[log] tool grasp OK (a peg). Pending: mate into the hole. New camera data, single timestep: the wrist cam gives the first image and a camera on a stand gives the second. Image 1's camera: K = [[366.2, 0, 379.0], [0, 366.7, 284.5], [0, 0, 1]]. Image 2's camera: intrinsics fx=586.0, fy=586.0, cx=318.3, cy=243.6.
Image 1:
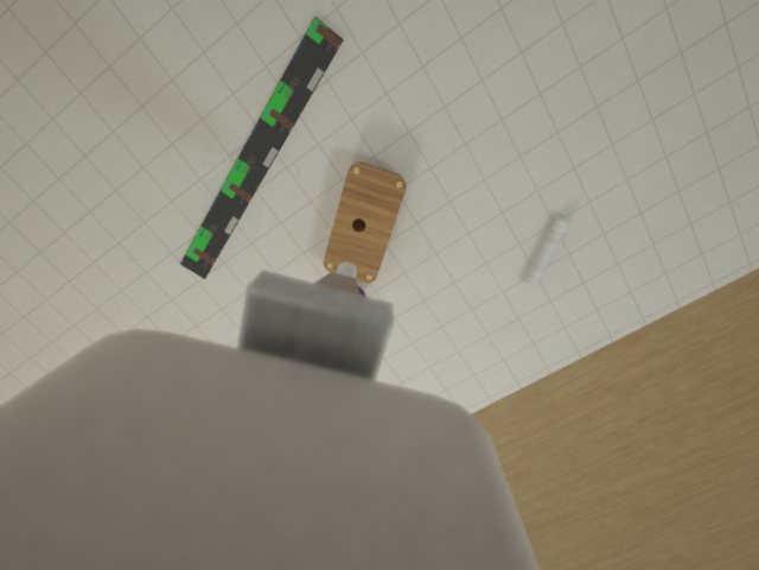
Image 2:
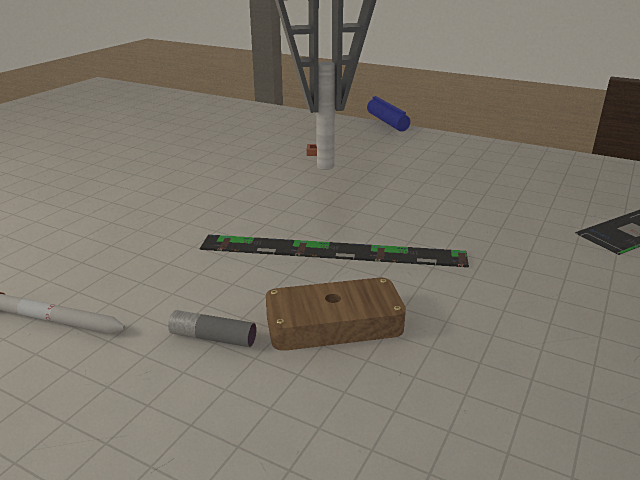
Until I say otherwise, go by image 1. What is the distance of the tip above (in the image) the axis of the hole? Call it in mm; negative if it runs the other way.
-4.9

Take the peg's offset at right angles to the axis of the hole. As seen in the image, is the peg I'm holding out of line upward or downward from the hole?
downward

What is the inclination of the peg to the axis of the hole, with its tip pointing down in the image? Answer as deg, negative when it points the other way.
0
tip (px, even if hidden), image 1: (347, 270)
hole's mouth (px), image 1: (358, 225)
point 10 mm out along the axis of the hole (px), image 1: (358, 228)
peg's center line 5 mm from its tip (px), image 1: (346, 273)
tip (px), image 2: (325, 167)
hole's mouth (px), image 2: (333, 298)
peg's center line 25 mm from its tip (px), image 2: (325, 121)
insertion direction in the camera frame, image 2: [0.00, 0.87, 0.49]
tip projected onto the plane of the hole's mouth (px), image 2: (325, 299)
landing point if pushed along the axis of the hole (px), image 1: (357, 232)
